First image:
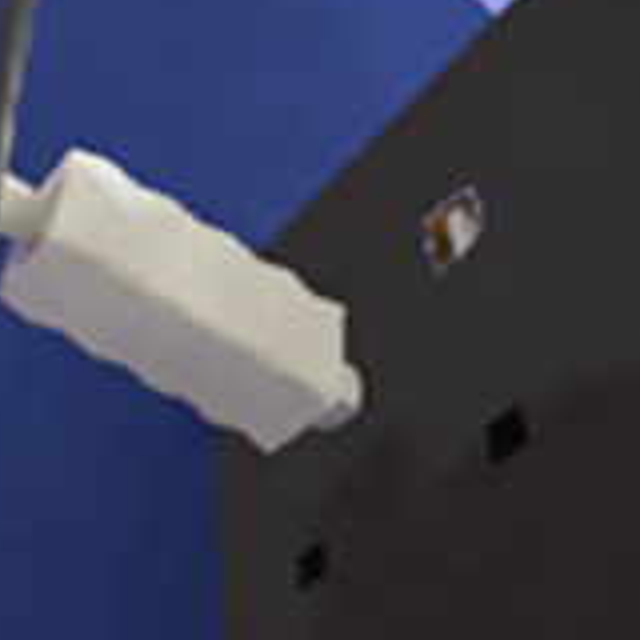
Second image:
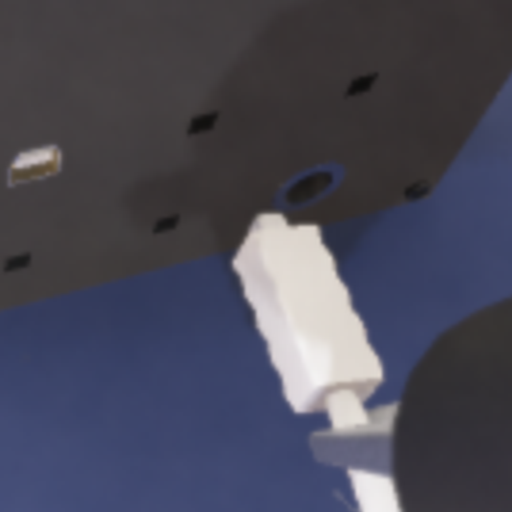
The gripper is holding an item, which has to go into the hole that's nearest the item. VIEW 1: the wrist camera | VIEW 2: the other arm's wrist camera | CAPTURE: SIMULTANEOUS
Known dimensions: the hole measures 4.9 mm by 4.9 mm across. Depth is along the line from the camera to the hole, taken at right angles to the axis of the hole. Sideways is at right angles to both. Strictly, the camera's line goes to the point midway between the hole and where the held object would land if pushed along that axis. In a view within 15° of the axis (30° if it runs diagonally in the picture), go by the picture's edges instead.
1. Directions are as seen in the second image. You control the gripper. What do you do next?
Tilt the item's back end 6 degrees right and 4 degrees away from the camera, pivoting on its leading end. Twist it 4 degrees counterclockwise, as seen from its back end. Move the item 0.8 mm left and 4.5 mm toward the camera. Then push it straight in.
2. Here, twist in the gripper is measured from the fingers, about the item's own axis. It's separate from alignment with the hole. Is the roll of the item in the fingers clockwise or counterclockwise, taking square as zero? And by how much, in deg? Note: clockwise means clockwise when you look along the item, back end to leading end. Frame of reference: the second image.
Unclear from this view: somewhere between 12 degrees clockwise and 20 degrees counterclockwise. I'd look again from closer, or from another side.
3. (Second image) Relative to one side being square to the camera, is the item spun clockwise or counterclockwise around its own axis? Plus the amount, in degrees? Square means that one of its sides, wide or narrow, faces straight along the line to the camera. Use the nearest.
Unclear from this view: somewhere between 79 degrees clockwise and 14 degrees clockwise. A closer look or another angle would help.
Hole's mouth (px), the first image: [506, 434]
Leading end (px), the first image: [346, 405]
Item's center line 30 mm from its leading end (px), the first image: [56, 233]
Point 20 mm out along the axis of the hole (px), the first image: [358, 353]
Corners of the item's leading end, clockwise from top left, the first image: [335, 399], [359, 382], [358, 411], [334, 427]
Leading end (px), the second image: [263, 220]
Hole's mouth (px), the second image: [202, 123]
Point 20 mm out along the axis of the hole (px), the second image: [256, 218]
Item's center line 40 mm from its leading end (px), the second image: [360, 445]
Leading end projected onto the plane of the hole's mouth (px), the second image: [213, 132]
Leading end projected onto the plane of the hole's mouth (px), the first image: [486, 476]
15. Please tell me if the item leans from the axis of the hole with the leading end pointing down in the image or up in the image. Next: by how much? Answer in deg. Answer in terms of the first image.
Down, 5 degrees
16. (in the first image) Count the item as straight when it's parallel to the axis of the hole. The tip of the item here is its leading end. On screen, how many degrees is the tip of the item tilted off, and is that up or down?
5°, down
